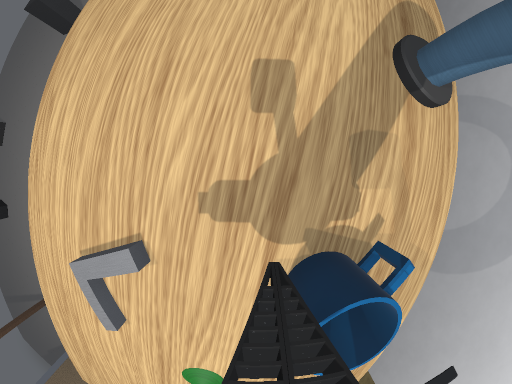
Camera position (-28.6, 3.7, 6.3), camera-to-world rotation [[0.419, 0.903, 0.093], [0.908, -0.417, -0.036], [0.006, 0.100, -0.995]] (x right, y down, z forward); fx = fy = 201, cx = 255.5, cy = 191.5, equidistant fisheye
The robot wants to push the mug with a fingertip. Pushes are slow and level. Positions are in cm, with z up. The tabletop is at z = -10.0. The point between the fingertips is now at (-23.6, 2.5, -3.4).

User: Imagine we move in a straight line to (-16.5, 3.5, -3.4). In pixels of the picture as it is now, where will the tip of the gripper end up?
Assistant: (325, 338)

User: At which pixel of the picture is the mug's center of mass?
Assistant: (338, 302)

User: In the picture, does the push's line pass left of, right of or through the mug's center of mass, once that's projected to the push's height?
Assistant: Left of it

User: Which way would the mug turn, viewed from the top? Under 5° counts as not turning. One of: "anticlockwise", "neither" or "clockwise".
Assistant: anticlockwise

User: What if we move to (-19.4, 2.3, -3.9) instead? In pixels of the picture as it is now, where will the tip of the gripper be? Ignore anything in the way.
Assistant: (294, 314)

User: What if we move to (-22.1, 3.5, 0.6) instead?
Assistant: (320, 330)
